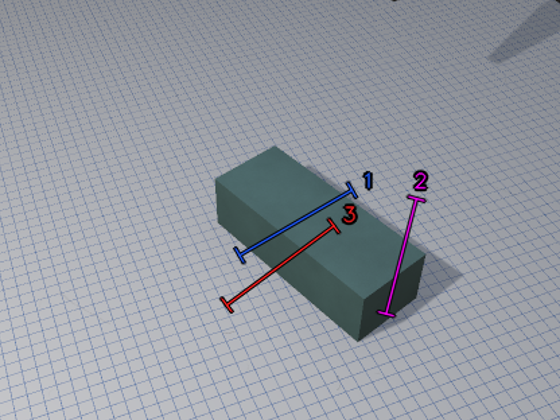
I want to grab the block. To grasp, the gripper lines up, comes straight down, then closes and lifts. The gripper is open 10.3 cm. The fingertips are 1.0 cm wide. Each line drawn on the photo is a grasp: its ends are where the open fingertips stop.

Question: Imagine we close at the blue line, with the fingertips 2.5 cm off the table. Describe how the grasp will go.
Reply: It's held firmly, and lifts cleanly.
